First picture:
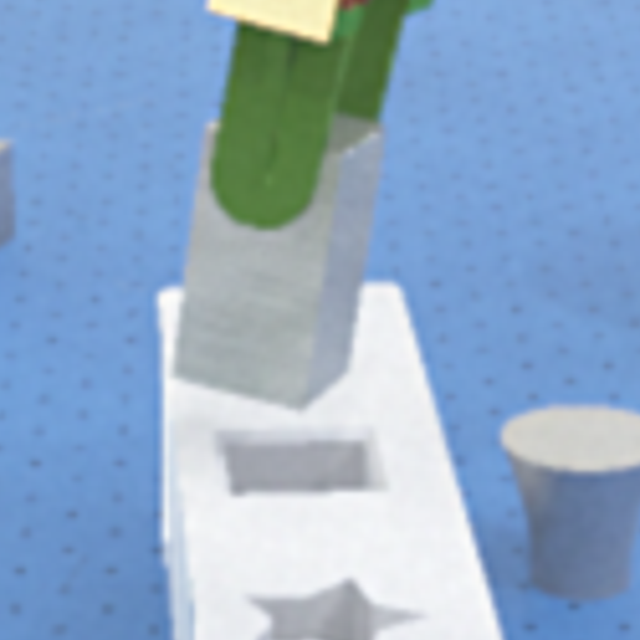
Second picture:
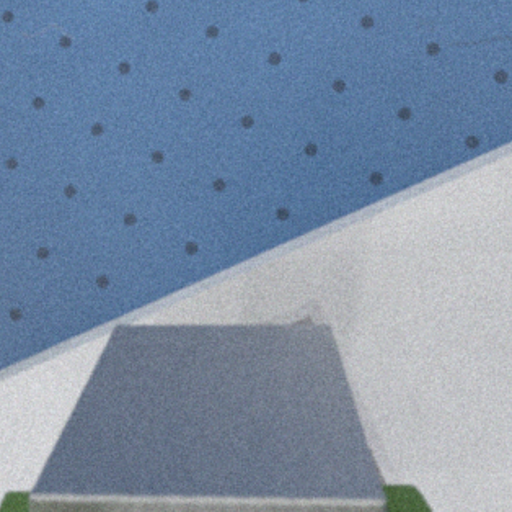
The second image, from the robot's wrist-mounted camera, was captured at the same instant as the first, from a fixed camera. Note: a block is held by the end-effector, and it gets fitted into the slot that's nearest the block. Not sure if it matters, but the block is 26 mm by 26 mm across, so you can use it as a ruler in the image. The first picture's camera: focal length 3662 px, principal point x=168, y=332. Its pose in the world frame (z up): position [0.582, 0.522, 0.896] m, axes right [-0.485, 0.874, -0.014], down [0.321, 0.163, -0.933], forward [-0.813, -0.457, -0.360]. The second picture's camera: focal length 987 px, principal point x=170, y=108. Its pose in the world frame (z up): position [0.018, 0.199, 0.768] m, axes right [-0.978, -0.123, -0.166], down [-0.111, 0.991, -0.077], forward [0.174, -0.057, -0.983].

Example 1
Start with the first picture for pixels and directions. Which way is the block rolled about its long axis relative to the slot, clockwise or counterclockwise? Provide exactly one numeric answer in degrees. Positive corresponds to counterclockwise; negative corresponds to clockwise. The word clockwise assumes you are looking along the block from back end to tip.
-24.1
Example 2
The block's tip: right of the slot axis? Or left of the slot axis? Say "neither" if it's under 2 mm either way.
left
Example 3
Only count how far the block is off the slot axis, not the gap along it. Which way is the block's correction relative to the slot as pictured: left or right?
Right
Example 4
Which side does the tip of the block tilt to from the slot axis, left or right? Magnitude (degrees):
left, 8.3°
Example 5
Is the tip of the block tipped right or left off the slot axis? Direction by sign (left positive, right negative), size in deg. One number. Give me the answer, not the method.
8.3
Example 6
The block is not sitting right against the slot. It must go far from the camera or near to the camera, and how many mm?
Far from the camera, by 1 mm.
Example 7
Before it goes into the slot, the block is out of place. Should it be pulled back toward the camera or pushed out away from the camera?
Pushed out
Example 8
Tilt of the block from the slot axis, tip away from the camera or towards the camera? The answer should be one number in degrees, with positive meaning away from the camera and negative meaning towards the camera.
-2.3
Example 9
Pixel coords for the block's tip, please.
x=260, y=376
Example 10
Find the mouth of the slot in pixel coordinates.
x=298, y=460
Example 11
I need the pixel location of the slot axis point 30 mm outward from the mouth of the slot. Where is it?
x=298, y=309
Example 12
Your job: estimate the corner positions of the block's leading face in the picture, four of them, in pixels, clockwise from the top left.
x=169, y=378, x=219, y=341, x=349, y=374, x=302, y=413
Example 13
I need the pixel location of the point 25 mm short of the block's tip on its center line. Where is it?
x=279, y=248
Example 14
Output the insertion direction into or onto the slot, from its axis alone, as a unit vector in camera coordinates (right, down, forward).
[0.01, 0.93, 0.36]
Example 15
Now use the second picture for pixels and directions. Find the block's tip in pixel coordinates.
x=224, y=430
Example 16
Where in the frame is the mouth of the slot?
x=261, y=447
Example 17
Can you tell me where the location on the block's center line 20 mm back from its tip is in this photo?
x=219, y=502
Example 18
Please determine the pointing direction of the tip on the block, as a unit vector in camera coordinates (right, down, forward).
[0.08, -0.04, 1.00]
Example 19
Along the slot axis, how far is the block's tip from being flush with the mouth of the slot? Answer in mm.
17 mm
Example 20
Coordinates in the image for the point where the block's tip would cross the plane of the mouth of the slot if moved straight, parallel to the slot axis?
x=237, y=400
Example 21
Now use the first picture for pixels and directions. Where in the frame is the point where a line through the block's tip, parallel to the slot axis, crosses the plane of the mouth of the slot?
x=260, y=462
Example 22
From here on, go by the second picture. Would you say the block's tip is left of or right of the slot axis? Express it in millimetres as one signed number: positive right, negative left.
-3
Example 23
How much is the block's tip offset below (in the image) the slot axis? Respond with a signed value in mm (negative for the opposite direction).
-6
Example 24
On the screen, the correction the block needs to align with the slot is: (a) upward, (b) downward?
(b) downward
